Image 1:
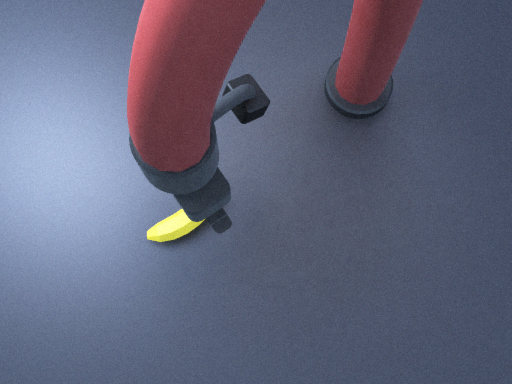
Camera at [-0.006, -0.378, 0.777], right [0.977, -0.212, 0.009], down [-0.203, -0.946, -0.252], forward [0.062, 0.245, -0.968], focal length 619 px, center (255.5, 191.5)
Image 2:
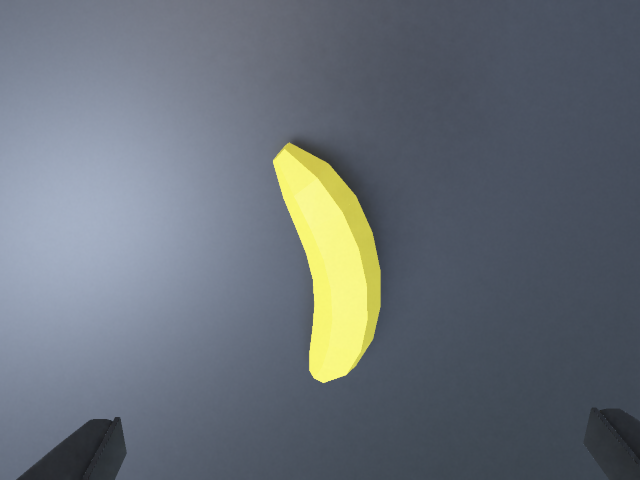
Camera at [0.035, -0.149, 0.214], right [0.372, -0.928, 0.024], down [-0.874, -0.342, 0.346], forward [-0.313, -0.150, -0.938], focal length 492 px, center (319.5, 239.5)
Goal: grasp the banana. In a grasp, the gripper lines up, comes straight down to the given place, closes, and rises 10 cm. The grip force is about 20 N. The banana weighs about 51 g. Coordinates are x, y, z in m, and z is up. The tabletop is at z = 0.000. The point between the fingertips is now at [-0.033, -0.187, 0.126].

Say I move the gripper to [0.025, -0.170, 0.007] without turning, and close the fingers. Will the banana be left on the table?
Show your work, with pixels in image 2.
Open fingertips: [219, 104] and [472, 102]
Their height above the table: 0.007 m
Way in: clear.
Between the pads: nothing. They close 0.013 m to the side of it.
Answer: Yes.
